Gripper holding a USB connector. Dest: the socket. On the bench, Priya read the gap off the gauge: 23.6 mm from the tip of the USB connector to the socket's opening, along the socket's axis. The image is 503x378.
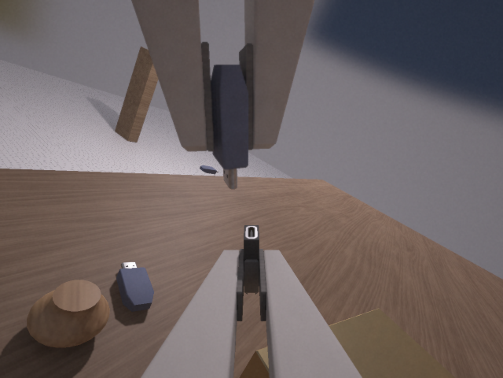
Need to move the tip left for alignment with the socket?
No

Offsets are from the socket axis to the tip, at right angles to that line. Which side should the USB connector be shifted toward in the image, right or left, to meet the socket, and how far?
Right, 6.7 mm
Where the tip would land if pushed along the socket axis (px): (232, 254)

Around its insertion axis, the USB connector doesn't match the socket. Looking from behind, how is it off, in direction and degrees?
Counter-clockwise by 20°
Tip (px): (230, 184)
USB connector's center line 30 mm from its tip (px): (226, 71)

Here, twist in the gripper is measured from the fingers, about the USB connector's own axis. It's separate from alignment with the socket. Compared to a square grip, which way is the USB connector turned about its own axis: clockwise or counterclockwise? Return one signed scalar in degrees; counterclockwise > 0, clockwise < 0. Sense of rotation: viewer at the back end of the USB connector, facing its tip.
9

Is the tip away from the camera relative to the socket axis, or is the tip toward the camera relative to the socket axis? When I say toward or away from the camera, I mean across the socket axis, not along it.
Toward

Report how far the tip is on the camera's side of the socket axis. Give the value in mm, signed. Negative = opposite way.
14.6
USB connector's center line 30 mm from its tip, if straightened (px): (227, 71)
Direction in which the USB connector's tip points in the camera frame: [0.00, 0.91, 0.42]
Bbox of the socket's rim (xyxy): [247, 226, 255, 237]

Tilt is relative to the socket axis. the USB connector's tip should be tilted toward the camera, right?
yes

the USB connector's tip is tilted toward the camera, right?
no

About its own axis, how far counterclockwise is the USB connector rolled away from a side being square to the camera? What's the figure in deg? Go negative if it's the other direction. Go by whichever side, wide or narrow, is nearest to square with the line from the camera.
15
